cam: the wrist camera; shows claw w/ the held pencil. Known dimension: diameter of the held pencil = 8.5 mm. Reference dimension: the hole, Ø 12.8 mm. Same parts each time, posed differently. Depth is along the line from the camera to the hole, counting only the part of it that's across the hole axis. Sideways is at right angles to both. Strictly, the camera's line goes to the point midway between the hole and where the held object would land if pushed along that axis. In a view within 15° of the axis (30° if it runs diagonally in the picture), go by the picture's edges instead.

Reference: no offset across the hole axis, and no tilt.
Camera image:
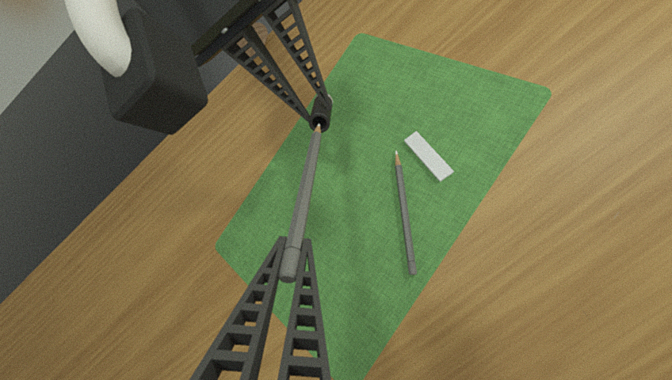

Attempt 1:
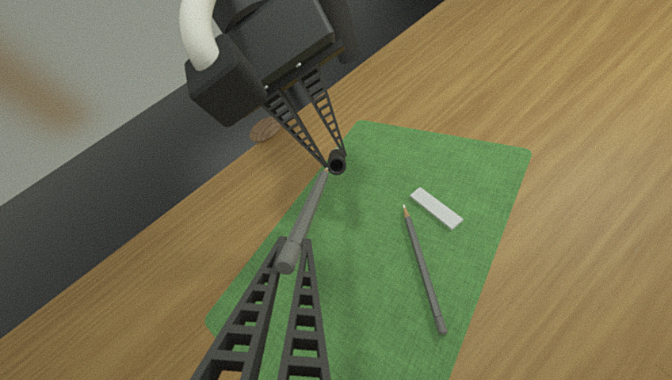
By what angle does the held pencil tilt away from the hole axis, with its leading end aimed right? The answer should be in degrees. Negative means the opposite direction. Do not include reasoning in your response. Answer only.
4.5

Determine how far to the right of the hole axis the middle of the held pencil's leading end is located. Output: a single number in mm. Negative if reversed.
-9.2

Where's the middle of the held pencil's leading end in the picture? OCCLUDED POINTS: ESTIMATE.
(327, 168)

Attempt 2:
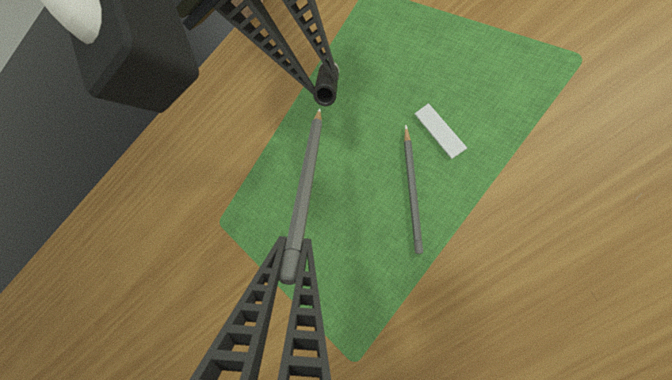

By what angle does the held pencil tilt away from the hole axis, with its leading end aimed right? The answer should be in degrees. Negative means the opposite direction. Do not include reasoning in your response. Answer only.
0.0

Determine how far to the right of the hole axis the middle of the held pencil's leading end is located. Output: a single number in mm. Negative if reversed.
-2.1

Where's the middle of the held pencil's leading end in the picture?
(319, 109)

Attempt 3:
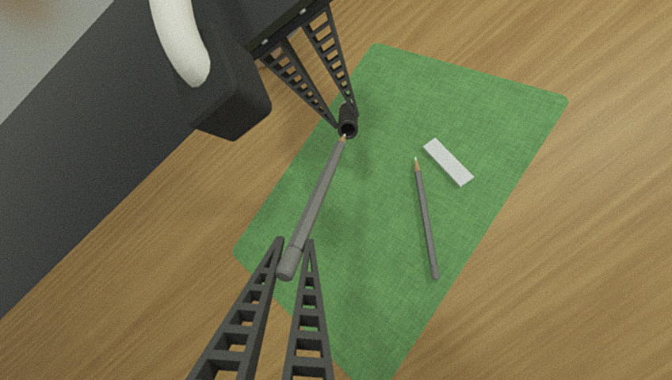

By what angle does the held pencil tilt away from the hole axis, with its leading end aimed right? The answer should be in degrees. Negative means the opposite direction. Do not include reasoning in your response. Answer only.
9.9

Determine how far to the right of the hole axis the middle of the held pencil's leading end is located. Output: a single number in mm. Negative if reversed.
-2.6

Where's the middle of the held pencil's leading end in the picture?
(344, 134)

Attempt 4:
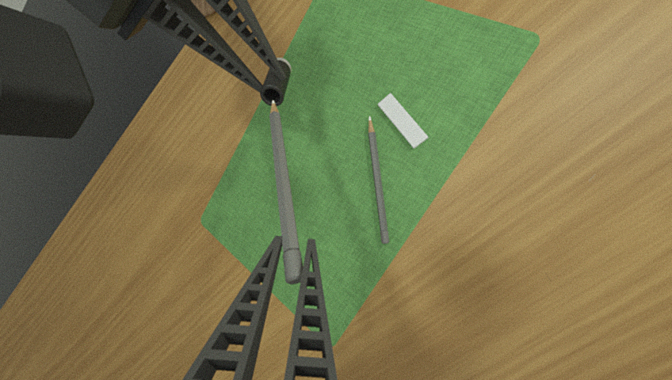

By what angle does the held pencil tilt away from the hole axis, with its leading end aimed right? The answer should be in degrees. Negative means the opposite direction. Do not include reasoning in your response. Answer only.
-12.7

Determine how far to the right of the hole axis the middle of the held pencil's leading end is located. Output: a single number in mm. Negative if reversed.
1.9

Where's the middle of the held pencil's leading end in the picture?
(273, 101)

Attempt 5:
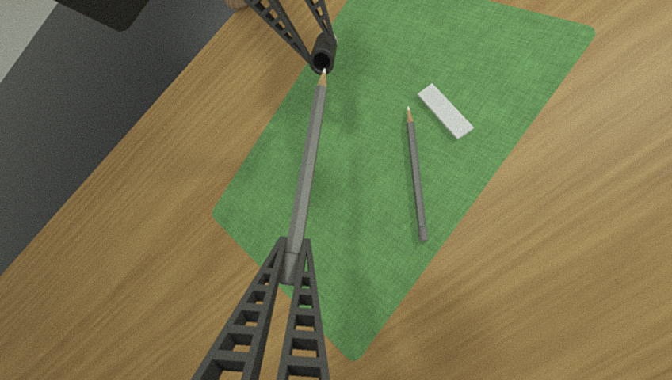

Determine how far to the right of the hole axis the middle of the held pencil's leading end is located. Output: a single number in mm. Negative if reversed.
3.3

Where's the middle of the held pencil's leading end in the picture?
(324, 69)

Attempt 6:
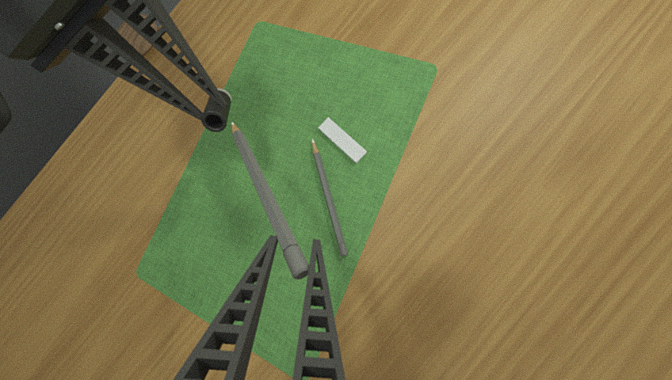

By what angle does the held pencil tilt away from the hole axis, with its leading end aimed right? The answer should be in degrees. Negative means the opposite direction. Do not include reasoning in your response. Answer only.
-15.3

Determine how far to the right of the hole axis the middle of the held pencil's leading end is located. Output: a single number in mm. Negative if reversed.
12.7

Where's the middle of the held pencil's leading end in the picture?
(232, 122)

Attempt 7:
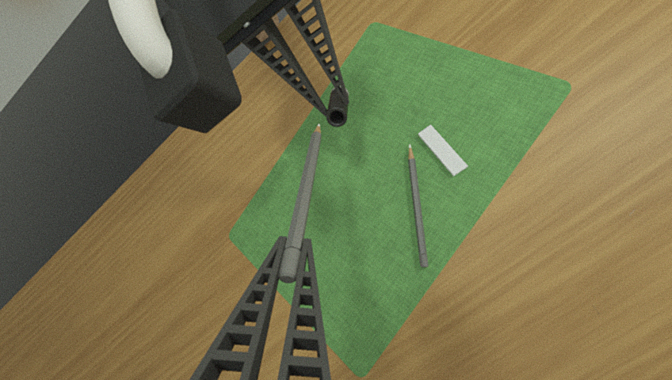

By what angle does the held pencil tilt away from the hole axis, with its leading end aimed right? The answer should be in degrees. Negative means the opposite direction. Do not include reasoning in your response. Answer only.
-0.7

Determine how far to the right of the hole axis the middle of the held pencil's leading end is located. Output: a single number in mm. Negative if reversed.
-14.2

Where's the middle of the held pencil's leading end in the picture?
(319, 124)
